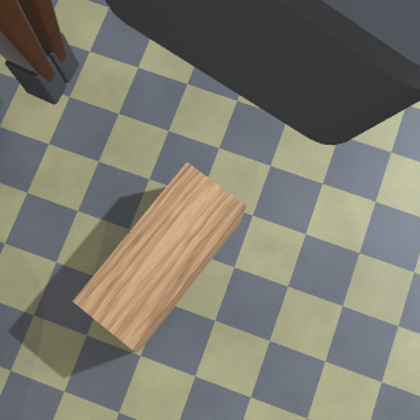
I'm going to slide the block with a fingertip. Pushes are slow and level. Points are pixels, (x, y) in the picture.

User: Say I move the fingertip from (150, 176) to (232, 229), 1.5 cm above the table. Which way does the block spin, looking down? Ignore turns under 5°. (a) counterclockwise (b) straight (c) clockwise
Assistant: c
